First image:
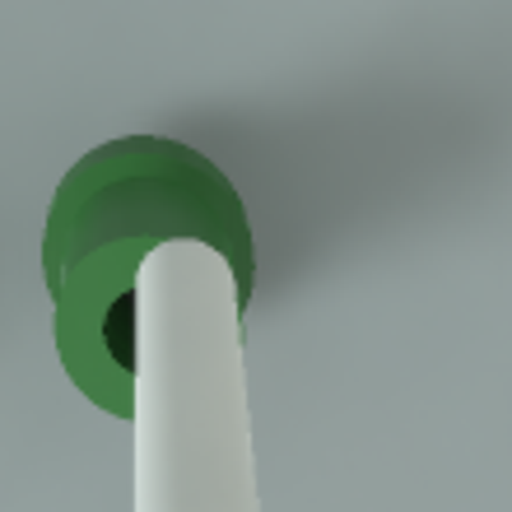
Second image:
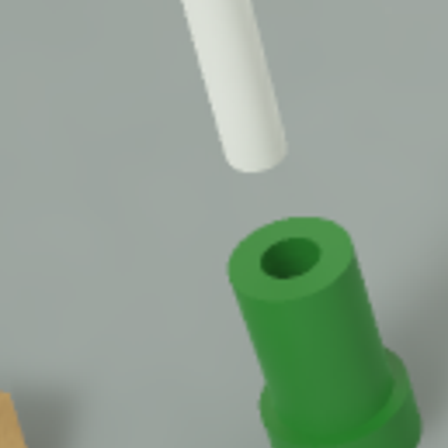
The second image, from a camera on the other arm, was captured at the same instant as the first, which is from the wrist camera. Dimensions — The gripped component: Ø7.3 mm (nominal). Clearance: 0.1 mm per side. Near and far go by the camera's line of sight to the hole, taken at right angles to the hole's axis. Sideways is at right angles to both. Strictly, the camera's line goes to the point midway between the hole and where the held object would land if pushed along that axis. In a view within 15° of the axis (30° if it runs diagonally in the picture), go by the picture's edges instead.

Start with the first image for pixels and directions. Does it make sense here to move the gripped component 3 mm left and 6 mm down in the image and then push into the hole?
Not yet. Tilt the gripped component's tail end 6 degrees up in the image, pivoting on its tip. Then make that move, and guide it straight in.
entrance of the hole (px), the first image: [149, 332]
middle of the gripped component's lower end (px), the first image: [185, 287]
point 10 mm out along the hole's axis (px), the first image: [149, 366]
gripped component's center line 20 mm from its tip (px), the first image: [191, 391]
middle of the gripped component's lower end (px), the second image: [256, 151]
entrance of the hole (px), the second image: [290, 257]
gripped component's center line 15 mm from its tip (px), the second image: [231, 58]
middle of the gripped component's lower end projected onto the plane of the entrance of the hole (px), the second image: [279, 222]
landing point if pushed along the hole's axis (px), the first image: [183, 251]
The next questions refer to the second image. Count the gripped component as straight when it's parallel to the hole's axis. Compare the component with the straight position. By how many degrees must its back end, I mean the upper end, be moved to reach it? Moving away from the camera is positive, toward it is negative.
+6°
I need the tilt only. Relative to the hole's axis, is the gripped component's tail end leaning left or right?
right
